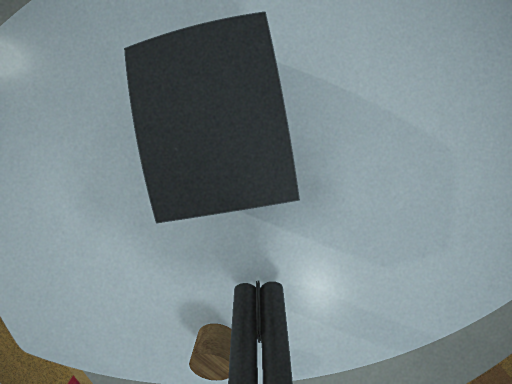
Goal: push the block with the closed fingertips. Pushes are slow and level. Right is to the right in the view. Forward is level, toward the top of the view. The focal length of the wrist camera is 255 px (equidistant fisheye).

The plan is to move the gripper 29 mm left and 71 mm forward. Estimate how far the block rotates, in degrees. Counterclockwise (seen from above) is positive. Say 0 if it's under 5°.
-18

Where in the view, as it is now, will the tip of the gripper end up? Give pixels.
(198, 158)

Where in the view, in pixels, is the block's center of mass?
(218, 120)
